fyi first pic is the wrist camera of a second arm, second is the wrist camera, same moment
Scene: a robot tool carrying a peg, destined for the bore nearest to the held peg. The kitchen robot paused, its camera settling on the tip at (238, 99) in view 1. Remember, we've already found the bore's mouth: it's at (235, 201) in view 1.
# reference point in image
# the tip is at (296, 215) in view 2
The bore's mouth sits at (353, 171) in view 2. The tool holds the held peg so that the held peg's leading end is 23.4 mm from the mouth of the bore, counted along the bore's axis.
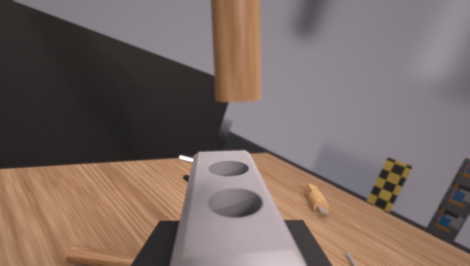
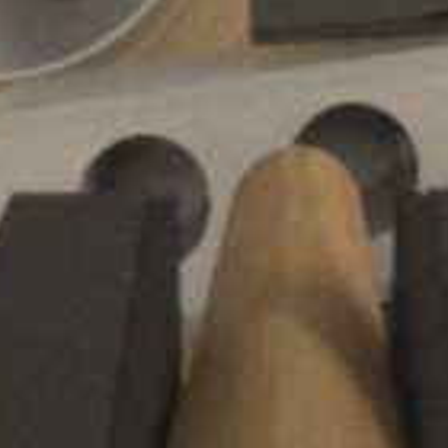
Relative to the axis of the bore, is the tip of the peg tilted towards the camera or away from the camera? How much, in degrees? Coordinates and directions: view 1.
towards, 1°
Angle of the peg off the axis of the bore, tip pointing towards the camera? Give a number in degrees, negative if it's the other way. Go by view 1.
1
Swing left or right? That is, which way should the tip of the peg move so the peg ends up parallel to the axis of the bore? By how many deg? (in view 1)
left, 2°
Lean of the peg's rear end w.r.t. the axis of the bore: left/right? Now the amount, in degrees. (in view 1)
left, 2°
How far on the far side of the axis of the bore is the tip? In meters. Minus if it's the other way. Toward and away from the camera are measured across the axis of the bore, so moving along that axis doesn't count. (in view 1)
0.006
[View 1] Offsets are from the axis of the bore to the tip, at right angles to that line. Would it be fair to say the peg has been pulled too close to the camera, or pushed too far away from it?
pushed
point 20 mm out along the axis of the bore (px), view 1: (235, 118)
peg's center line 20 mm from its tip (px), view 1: (235, 7)
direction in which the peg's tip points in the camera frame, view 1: [0.03, 0.97, 0.22]
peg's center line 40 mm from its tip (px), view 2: (289, 401)
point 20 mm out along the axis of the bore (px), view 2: (364, 212)
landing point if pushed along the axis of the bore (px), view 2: (294, 167)
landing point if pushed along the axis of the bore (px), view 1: (237, 189)
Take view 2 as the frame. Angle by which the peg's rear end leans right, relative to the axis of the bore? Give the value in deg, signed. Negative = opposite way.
-1
